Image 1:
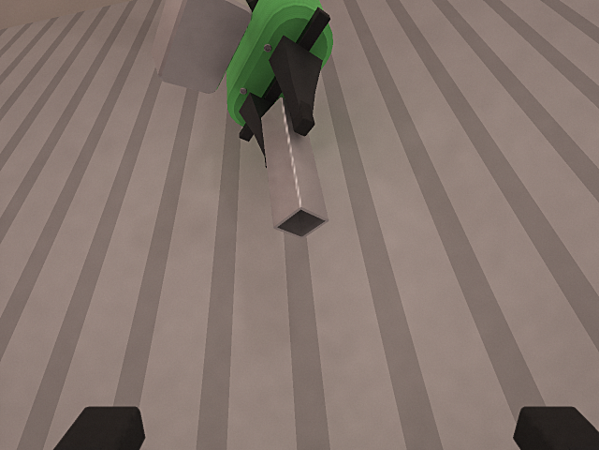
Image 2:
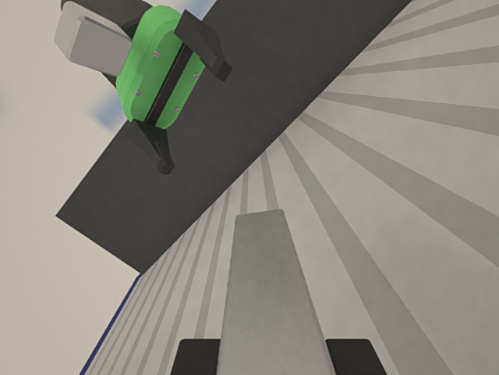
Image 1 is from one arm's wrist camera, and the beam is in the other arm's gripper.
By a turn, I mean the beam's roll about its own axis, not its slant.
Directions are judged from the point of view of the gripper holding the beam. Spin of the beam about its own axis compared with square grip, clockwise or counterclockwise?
counterclockwise

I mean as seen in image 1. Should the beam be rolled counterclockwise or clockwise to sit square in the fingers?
counterclockwise

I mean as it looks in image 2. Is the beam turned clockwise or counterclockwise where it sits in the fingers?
counterclockwise
